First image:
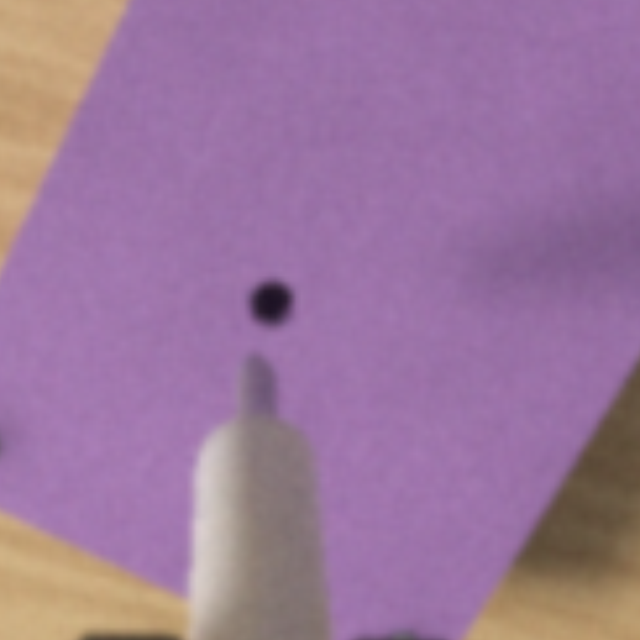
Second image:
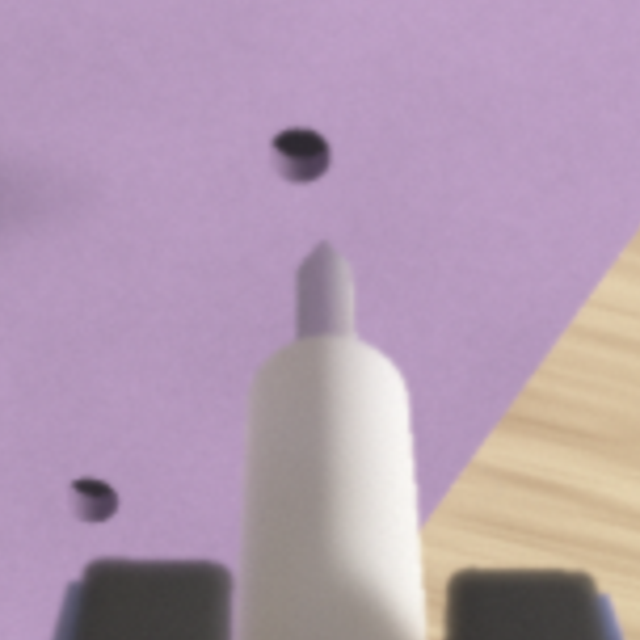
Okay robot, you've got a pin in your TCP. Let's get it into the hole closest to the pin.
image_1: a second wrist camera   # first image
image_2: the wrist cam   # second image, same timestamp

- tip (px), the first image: [255, 353]
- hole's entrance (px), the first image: [271, 304]
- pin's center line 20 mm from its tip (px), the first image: [257, 448]
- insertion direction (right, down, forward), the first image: [-0.02, -0.36, 0.93]
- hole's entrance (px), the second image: [299, 155]
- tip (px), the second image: [323, 242]
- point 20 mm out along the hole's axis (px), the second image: [292, 307]
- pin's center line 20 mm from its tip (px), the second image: [326, 377]
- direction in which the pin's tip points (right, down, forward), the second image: [0.00, -0.49, 0.87]
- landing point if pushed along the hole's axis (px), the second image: [326, 139]
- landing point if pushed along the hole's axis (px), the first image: [251, 318]

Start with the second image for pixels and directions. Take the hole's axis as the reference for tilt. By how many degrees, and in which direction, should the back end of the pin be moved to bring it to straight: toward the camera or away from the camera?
8°, away from the camera

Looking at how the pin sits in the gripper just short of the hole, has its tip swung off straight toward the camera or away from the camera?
Its tip has swung 8° away from the camera.

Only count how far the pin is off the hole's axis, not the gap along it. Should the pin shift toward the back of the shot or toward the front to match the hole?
Toward the back

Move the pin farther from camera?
Yes
